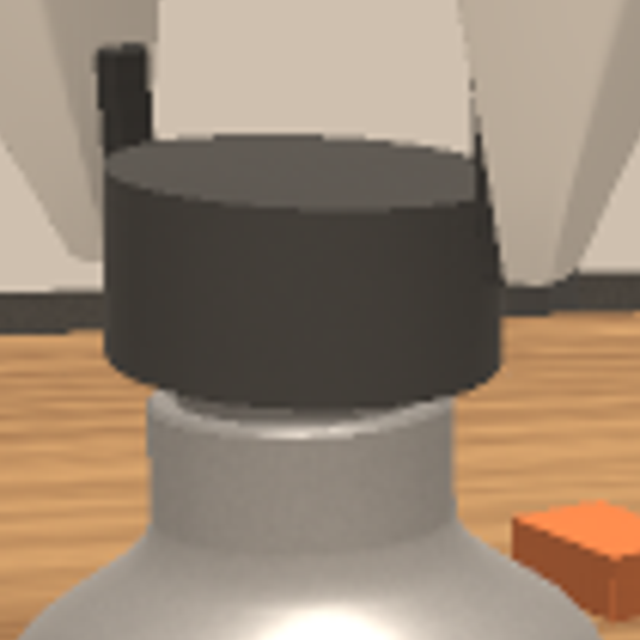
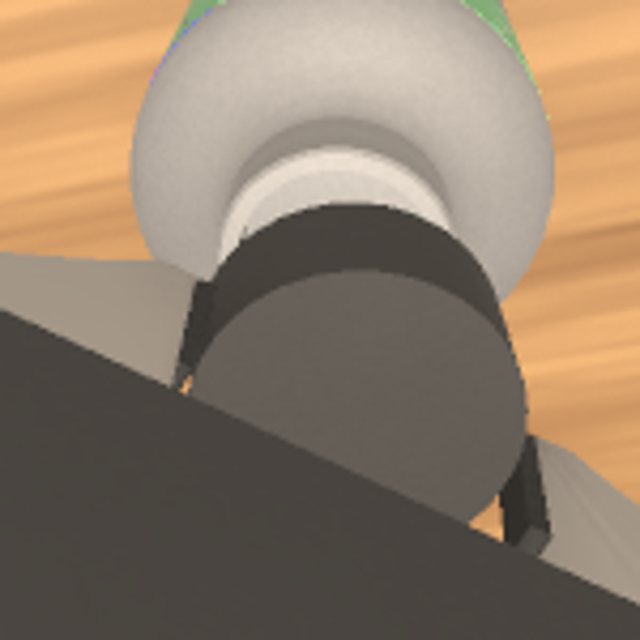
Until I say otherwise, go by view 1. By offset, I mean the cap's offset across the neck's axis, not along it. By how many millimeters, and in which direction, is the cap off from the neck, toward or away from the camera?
6.3 mm toward the camera

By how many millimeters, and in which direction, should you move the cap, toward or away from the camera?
6.3 mm away from the camera

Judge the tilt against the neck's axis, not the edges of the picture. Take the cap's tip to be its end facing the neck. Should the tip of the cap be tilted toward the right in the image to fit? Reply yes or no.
yes

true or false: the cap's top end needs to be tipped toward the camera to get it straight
false

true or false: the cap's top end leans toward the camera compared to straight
true

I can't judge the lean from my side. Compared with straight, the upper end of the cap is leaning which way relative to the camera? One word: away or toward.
toward
